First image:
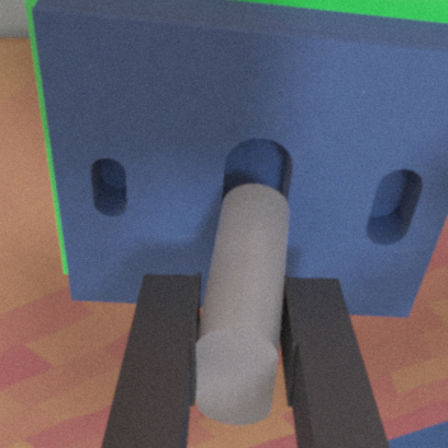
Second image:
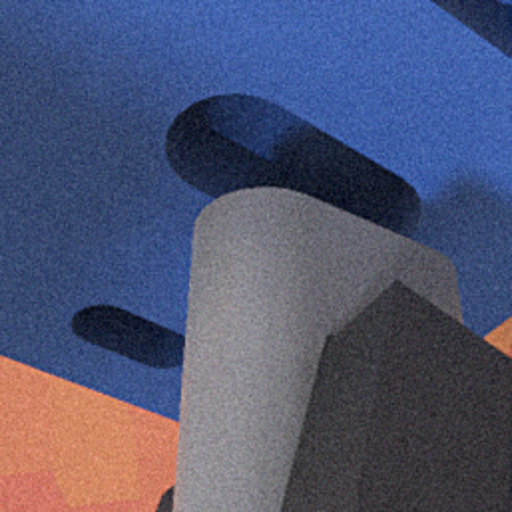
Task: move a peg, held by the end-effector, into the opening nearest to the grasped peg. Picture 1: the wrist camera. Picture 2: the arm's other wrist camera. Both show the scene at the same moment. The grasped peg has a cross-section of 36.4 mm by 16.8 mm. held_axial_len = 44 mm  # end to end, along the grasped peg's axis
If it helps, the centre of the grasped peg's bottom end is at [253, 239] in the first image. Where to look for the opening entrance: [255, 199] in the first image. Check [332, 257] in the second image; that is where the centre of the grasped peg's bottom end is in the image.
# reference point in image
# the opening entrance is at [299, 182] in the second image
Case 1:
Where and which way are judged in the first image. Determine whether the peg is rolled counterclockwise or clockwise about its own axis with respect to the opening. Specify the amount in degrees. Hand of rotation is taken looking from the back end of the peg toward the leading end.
3 deg counterclockwise
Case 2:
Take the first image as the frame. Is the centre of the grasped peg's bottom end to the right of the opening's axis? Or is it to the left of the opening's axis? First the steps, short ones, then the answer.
Leading end at [253, 239], opening at [255, 199]
Gap along the axis ≈ 10.7 mm
Pushed straight in, it lands at [253, 213]
Its miss has a component of 2.4 px left
Scale that way ≈ 3.74 px/mm
Offset = 2.4 / 3.74 = 0.6 mm
Answer: Left
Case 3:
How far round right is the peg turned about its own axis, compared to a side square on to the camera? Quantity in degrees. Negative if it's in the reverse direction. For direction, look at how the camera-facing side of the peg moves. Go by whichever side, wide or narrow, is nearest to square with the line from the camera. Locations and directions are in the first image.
-3
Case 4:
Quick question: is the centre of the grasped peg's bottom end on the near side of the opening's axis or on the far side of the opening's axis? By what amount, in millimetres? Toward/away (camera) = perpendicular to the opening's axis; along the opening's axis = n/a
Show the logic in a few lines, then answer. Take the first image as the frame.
The first image: leading end at [253, 239], opening at [255, 199]
The second image: leading end at [332, 257], opening at [299, 182]
Let g be the gap along the axis, d the offset away from the first image's camera, and s the offset to the right in the first image
s ≈ -0.7 mm
In the first image it looks 10.3 mm out along the axis: 0.59 g + 0.81 d = 10.3
In the second image it looks 3.9 mm across the axis (right is positive): 0.85 d + 0.52 s = 3.9
Solving: g = 10.6 mm, d = 5.0 mm
Answer: 5.0 mm to the far side
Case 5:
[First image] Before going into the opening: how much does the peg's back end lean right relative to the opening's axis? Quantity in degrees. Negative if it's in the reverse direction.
-7
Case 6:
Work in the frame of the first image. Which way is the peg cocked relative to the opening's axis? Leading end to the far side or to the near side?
Near side
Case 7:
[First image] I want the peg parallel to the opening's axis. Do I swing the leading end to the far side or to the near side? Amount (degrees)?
4 deg to the far side
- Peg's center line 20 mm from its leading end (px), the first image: [246, 296]
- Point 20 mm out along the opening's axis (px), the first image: [256, 247]
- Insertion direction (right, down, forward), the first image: [-0.04, -0.69, 0.72]
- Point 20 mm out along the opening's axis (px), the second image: [301, 298]
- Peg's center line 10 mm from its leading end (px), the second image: [334, 325]
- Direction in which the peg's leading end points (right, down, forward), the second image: [-0.13, -0.74, 0.66]
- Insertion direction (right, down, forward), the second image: [-0.15, -0.64, 0.75]
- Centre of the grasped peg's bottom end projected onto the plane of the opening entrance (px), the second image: [329, 199]
